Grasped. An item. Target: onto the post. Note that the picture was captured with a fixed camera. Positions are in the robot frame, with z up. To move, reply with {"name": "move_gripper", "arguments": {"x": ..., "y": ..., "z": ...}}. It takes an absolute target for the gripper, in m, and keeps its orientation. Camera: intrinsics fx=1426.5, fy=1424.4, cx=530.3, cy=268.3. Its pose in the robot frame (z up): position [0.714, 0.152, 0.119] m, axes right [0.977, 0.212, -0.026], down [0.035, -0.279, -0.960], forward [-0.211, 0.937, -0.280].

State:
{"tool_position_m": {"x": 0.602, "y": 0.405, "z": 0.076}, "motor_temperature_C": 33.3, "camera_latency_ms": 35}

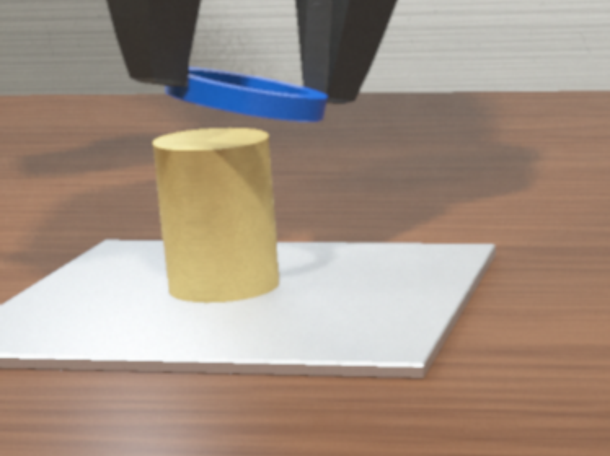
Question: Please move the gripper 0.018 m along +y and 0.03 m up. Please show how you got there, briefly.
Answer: Now at {"x": 0.602, "y": 0.405, "z": 0.076}
Move by {"x": 0.000, "y": 0.018, "z": 0.030}
x: 0.602 + 0.000 = 0.602
y: 0.405 + 0.018 = 0.423
z: 0.076 + 0.030 = 0.106
Answer: {"name": "move_gripper", "arguments": {"x": 0.602, "y": 0.423, "z": 0.106}}
